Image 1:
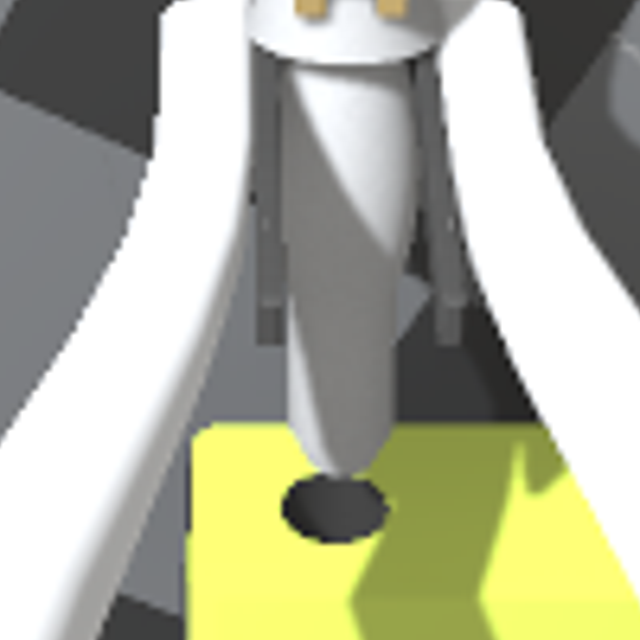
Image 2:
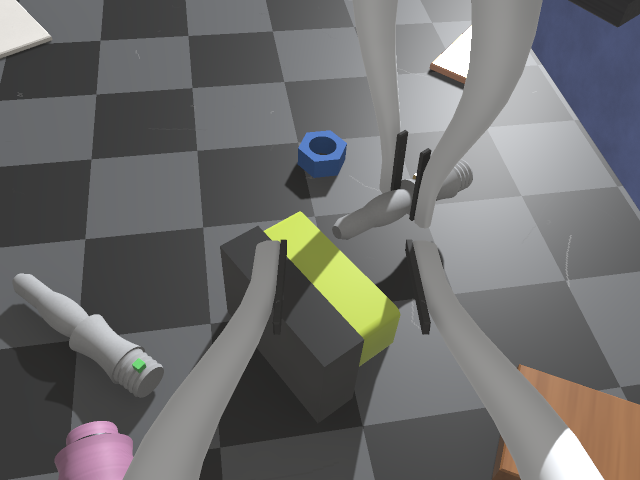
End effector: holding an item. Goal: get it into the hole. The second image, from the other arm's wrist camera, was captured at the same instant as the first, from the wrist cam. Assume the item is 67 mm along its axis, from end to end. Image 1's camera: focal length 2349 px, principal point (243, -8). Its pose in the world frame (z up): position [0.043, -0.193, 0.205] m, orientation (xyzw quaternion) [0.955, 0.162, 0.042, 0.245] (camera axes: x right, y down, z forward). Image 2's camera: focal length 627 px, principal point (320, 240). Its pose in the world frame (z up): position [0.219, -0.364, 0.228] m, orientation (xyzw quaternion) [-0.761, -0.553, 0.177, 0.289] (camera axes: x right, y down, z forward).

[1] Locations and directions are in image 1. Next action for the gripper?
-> Tilt the item's back end 8° toward the camera, pivoting on its tip. Shift the item 3.6 mm away from the camera. Then guide it straight in.
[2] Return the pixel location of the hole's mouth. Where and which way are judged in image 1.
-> (334, 507)
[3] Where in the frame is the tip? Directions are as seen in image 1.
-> (340, 459)
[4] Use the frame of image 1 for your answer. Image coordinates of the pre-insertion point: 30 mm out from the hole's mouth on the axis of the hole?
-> (341, 200)
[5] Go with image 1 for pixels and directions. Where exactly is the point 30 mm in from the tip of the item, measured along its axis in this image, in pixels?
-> (344, 109)
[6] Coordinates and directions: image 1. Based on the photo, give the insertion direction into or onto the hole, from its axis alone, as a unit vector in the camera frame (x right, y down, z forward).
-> [0.00, 0.88, 0.48]
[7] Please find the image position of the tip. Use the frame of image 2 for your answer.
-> (336, 232)
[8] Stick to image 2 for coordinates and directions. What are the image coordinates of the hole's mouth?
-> (317, 248)
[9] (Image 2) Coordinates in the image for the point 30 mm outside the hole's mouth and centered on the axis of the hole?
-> (381, 211)
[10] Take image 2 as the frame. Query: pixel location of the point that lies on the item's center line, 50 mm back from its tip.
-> (432, 186)
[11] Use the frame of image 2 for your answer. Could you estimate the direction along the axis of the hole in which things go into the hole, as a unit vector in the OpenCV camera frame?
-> [-0.78, 0.45, -0.42]
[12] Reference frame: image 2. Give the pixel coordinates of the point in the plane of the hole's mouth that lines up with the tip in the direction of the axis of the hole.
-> (318, 242)
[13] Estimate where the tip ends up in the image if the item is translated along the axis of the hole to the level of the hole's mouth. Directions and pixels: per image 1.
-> (338, 537)
